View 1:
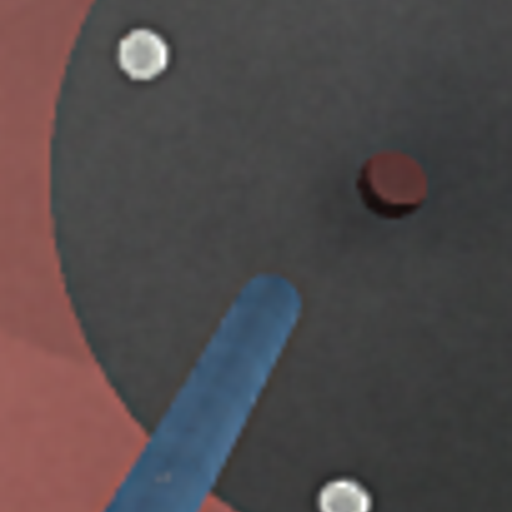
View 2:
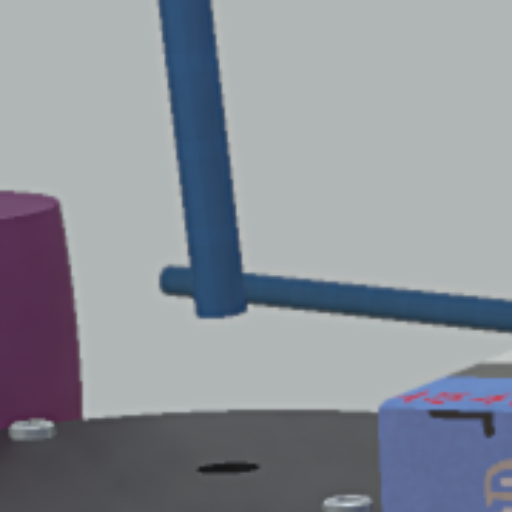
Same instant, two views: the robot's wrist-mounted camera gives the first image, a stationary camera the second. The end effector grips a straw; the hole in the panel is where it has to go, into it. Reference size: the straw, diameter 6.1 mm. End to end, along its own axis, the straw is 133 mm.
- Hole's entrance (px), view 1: (391, 185)
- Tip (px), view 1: (269, 303)
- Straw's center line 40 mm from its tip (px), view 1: (176, 469)
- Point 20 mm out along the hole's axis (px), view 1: (345, 243)
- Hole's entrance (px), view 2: (228, 468)
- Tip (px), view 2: (221, 312)
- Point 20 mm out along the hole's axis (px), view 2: (219, 295)
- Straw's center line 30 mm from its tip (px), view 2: (191, 59)
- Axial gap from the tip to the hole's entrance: 16.4 mm
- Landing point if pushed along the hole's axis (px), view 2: (228, 450)
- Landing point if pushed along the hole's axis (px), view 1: (312, 252)
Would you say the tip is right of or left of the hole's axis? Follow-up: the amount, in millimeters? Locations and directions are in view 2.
Right, 0.1 mm
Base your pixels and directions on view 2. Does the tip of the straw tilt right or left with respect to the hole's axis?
Right
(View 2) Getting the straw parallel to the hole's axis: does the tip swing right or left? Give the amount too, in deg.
Left, 4 deg
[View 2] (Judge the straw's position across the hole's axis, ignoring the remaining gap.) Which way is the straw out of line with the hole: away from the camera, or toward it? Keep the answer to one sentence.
It is out of line away from the camera.
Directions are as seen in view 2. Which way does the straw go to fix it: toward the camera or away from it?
Toward the camera, 11.6 mm.
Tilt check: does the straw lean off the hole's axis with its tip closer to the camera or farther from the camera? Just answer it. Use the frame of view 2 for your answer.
Farther
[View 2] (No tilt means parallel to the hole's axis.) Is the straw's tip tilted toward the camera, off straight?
No.
